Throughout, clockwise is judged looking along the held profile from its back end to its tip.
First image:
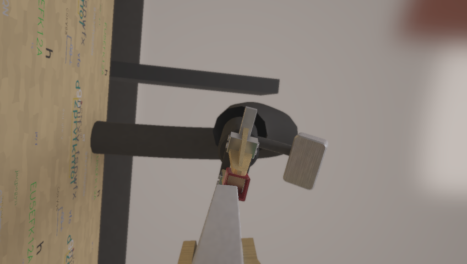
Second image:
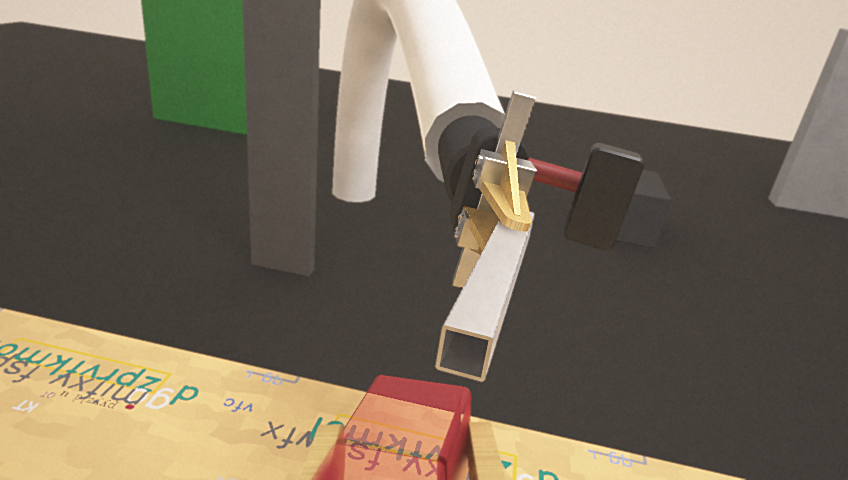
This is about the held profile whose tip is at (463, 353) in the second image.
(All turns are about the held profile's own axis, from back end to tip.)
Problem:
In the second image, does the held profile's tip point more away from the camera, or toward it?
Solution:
Toward
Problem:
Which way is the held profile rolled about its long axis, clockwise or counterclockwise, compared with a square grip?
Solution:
Clockwise
